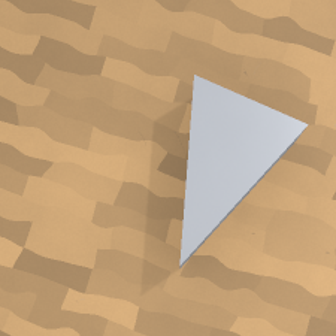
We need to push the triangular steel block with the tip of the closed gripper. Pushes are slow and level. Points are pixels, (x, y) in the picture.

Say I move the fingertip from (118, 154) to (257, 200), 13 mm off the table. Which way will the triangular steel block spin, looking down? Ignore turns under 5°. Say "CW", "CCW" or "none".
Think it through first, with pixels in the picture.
In the picture, it goes mostly right.
The center of mass is at (225, 162).
The push's line passes below the center of mass.
Pushing right, below the center of mass, turns it counterclockwise.
Answer: CCW
